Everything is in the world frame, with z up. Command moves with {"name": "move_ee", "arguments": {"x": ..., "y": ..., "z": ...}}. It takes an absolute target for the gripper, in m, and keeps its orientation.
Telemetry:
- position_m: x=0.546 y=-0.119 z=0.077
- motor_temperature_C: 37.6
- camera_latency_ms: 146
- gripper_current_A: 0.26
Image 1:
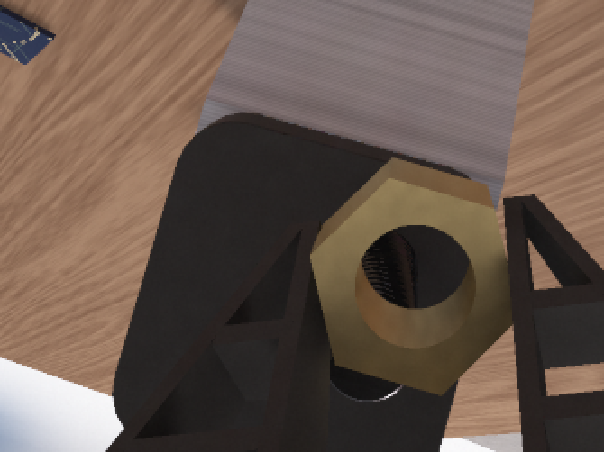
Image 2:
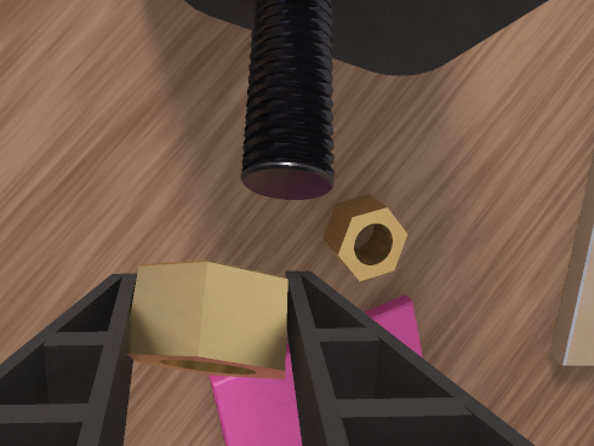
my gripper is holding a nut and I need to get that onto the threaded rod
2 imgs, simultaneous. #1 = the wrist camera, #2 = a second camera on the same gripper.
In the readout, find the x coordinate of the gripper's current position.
0.546 m
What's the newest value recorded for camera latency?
146 ms
